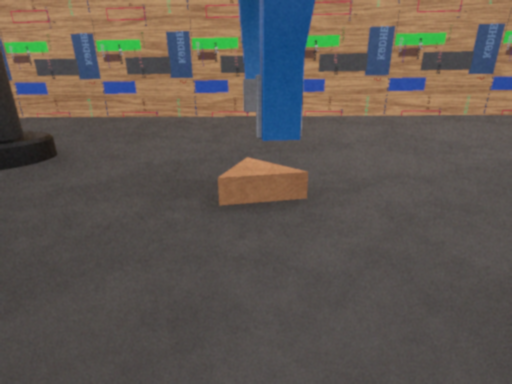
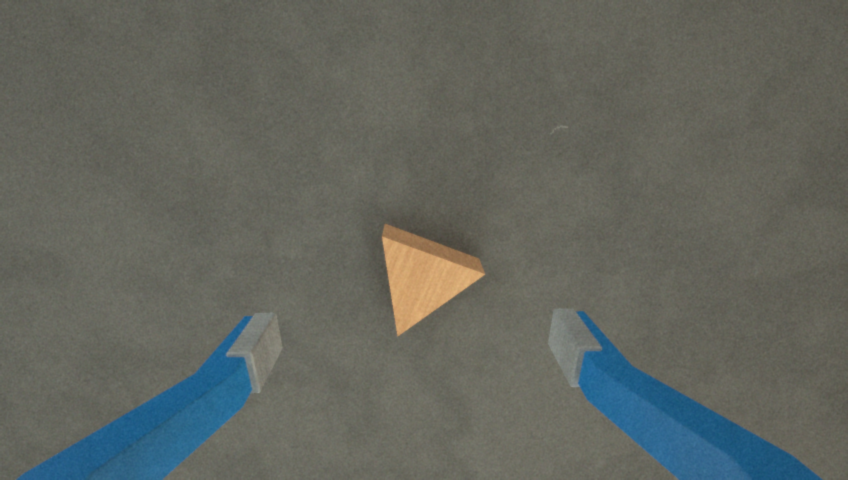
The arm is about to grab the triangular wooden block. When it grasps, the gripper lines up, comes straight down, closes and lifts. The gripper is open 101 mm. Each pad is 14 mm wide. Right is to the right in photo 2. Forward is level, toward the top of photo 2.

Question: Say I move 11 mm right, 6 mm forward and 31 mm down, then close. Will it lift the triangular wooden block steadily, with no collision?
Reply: Yes

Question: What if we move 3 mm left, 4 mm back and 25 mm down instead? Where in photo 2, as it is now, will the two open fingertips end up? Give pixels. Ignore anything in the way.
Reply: (293, 304) and (522, 301)

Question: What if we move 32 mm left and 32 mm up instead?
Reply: (129, 400) and (479, 394)

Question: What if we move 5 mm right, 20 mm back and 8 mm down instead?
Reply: (305, 359) and (548, 355)

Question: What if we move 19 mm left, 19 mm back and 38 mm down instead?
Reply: (273, 317) and (480, 314)

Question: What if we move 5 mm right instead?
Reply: (293, 330) and (563, 326)

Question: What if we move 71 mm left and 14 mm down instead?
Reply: (112, 312) and (365, 309)
